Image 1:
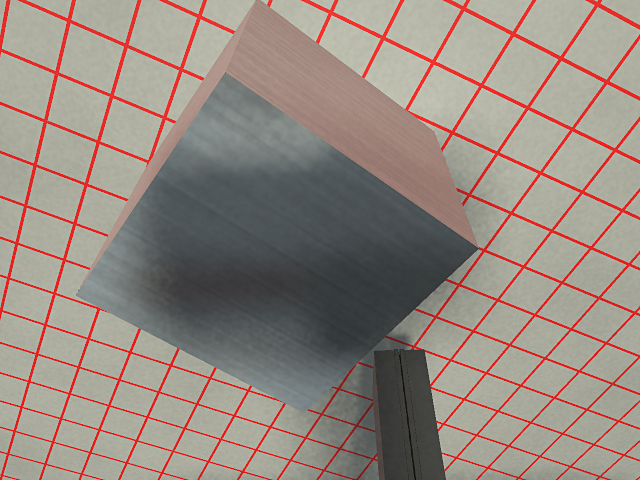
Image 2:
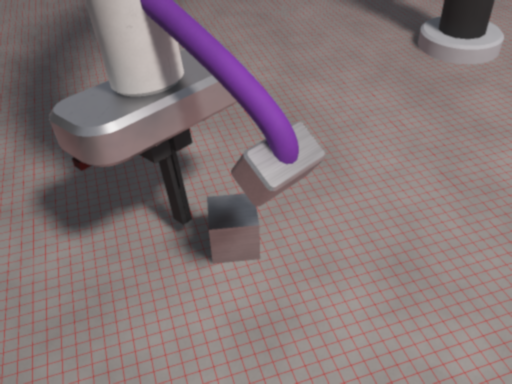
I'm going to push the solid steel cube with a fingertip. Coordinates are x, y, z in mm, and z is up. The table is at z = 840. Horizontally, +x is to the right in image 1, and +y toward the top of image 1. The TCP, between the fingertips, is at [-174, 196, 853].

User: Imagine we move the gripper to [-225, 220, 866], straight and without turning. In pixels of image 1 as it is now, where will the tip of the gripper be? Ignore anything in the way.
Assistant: [19, 306]

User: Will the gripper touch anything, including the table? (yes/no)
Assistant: yes
